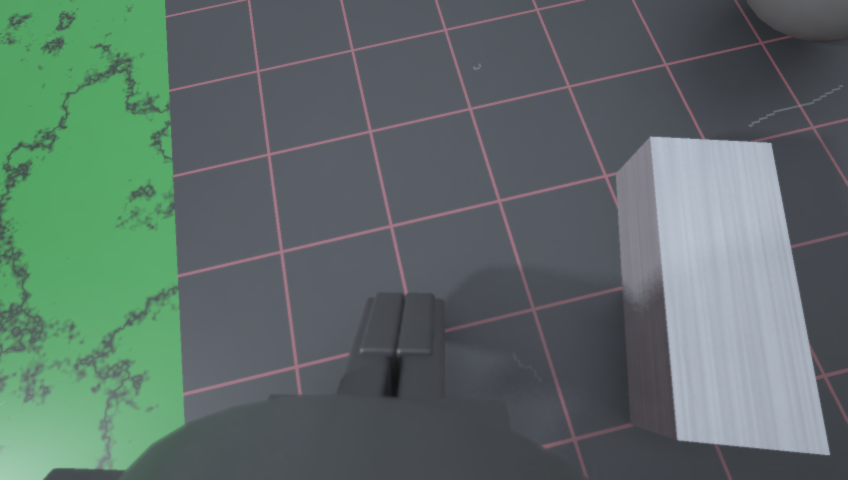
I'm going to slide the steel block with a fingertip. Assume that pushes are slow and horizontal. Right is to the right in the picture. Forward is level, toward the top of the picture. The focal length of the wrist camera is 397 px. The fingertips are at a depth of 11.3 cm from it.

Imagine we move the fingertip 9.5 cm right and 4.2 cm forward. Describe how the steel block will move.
It slides, and turns clockwise by about 30° (seen from above).

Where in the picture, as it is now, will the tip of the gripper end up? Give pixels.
[717, 179]

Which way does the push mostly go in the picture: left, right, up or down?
right

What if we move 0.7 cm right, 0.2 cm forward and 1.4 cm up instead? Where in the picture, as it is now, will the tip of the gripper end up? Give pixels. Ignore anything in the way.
[428, 306]

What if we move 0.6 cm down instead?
[407, 323]

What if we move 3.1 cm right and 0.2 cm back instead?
[516, 328]

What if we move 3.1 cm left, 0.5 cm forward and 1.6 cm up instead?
[276, 294]

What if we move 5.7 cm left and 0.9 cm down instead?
[224, 324]

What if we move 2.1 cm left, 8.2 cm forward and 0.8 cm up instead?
[344, 63]
